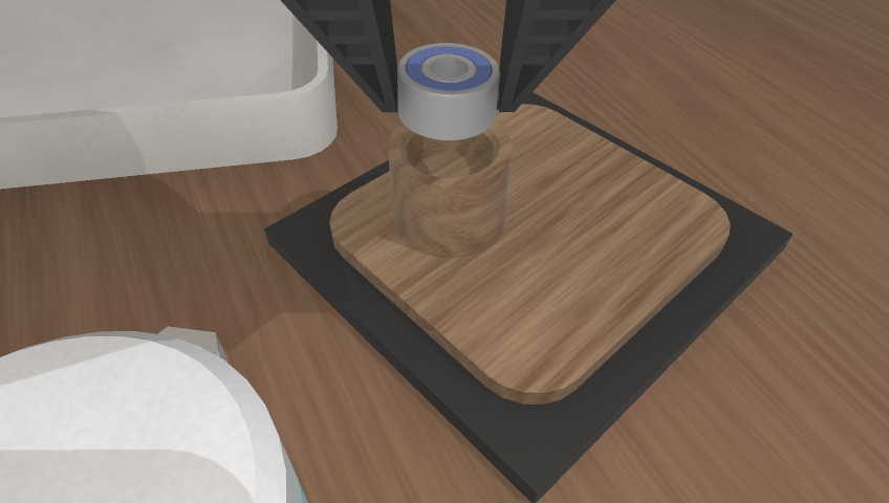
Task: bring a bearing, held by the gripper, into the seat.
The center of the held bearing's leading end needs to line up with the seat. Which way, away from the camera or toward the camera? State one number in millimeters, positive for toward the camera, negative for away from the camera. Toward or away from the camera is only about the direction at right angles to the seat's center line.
-5.5
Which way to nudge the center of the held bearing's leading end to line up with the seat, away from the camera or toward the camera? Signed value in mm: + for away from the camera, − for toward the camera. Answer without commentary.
+5.5
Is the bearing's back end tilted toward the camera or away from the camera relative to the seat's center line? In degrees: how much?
away, 1°
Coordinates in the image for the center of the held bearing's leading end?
[447, 111]
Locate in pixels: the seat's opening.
[449, 145]
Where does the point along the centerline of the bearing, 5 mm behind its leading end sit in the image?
[448, 85]
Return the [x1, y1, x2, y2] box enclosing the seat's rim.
[405, 119, 493, 173]
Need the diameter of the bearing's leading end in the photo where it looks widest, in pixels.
97 px
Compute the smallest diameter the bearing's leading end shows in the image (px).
55 px
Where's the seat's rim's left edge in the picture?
[405, 145]
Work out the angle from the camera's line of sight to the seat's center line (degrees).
53°
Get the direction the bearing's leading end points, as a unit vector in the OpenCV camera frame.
[-0.03, 0.69, 0.72]
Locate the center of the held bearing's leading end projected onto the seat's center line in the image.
[450, 93]
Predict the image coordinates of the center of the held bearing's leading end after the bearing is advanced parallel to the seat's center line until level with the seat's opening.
[447, 163]
